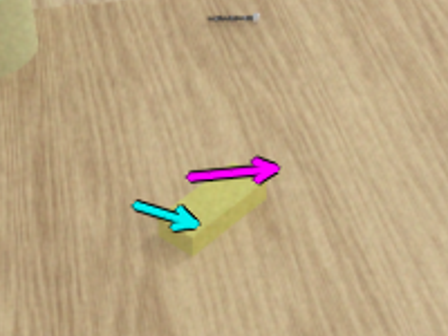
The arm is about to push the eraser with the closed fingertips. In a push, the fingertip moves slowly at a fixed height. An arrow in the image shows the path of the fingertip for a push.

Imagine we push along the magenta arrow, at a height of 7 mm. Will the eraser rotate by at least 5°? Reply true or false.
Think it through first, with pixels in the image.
The push goes from [190, 177] to [274, 168].
In the image, it goes mostly right.
The center of mass is at [213, 207].
The push's line passes above the center of mass.
Pushing right, above the center of mass, turns it clockwise.
Answer: true
